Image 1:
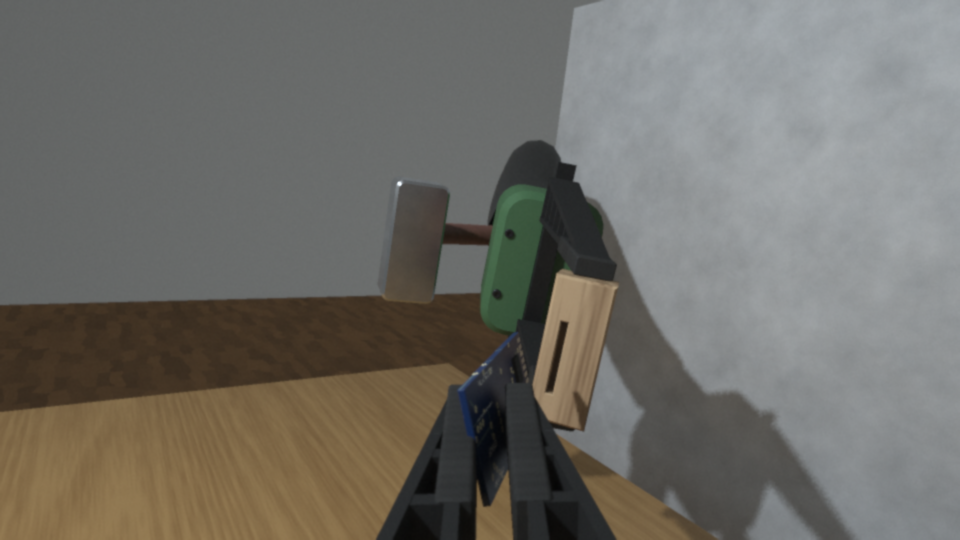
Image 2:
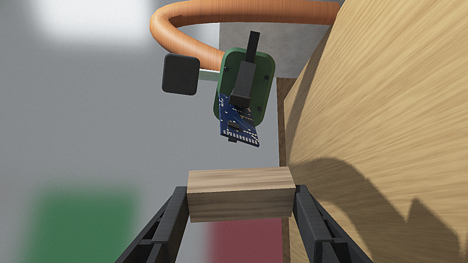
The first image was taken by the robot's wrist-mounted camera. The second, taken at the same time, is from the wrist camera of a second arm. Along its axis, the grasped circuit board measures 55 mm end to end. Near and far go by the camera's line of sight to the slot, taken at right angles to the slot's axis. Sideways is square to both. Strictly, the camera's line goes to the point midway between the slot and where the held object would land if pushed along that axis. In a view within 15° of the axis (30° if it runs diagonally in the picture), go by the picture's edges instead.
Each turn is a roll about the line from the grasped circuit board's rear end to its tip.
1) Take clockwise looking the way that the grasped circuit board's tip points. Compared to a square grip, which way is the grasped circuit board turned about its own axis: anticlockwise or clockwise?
Anticlockwise
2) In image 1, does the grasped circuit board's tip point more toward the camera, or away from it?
Away
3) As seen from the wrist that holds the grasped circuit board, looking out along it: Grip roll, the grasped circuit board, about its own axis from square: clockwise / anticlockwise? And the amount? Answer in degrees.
Anticlockwise, 11 degrees
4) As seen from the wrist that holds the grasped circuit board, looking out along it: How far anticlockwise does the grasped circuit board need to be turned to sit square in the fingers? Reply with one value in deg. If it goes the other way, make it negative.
-11
